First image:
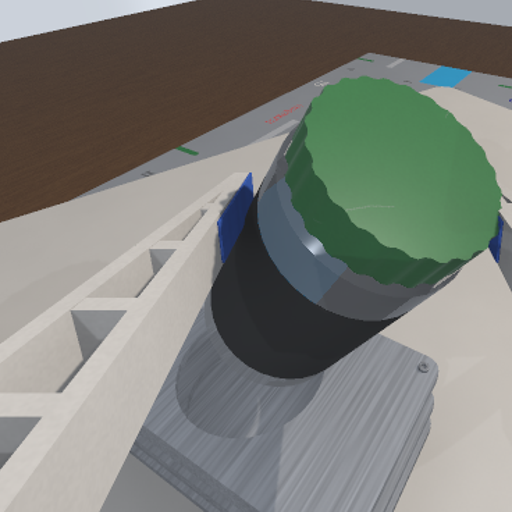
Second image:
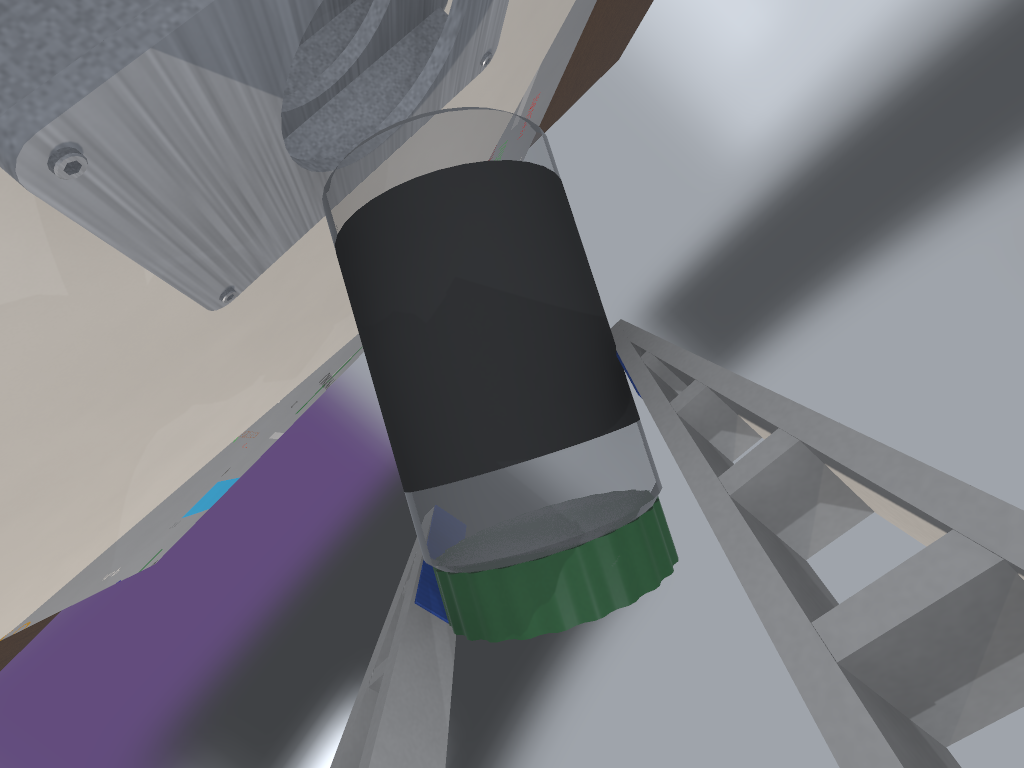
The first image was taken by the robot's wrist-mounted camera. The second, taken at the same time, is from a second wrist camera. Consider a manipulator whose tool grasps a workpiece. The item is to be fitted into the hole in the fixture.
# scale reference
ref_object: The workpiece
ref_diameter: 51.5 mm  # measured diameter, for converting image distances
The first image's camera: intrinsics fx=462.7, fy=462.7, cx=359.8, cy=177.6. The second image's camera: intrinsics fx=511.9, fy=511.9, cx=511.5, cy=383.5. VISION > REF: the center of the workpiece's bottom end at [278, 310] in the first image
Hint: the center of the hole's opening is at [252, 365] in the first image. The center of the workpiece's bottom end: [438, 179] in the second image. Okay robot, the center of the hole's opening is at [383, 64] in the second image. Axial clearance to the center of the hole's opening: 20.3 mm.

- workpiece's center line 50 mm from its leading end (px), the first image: [333, 247]
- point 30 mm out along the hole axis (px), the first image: [241, 307]
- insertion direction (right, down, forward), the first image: [0.00, 0.85, 0.53]

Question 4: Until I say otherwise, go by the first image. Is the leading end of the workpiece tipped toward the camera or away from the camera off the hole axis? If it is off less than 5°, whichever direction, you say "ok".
away
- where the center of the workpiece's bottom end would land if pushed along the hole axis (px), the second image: [369, 114]

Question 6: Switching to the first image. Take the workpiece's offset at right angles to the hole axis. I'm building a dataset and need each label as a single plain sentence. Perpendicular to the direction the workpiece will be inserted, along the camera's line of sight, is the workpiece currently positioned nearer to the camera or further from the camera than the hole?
It is positioned further from the camera.

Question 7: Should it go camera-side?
Yes.
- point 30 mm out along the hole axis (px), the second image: [493, 169]

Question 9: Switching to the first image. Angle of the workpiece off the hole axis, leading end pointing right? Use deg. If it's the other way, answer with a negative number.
-19

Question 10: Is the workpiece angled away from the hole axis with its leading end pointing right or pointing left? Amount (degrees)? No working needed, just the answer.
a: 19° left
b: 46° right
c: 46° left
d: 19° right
a
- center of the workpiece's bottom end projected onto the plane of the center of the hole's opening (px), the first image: [282, 348]
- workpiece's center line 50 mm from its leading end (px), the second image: [503, 391]

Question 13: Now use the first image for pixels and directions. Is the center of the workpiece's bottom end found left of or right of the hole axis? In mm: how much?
right, 11.8 mm
